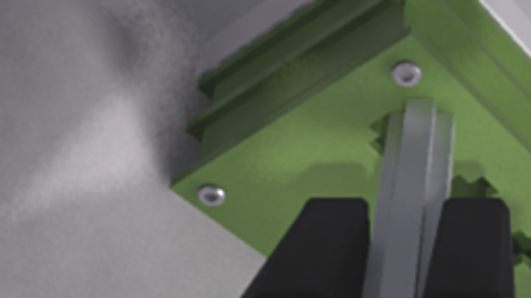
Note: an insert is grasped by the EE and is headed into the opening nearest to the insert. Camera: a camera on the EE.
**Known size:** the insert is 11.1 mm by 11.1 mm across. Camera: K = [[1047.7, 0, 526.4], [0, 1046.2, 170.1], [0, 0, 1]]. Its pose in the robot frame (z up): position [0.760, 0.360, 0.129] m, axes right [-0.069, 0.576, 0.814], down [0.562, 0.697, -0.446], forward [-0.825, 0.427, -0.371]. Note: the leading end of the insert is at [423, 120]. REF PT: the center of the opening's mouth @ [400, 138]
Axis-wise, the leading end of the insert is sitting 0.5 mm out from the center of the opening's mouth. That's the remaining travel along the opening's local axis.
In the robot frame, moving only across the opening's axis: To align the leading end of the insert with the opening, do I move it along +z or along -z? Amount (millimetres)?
-z, 6.1 mm
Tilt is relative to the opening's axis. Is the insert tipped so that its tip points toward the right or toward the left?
Its tip points toward the right.
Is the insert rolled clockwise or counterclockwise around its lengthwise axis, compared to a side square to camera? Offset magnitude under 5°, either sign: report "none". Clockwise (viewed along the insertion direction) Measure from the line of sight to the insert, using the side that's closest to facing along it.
Counterclockwise
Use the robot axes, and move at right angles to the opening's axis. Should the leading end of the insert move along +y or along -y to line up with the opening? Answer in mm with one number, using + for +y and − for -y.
1.1
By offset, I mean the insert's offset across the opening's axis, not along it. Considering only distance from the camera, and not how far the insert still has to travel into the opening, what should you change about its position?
Move it farther from the camera
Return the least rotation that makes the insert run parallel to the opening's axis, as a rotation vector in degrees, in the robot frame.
[0, -1, 3]
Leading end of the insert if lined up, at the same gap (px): [400, 140]
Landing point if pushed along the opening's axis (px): [423, 119]
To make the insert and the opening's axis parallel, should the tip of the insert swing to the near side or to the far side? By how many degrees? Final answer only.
Near side, 2°
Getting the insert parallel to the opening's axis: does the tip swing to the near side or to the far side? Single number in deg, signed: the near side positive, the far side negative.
2
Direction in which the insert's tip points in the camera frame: [0.00, -0.67, 0.74]
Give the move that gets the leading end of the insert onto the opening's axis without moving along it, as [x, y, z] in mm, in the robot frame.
[-0.2, 1.1, -6.1]
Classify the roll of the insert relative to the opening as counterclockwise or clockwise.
Clockwise
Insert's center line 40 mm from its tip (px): [403, 291]
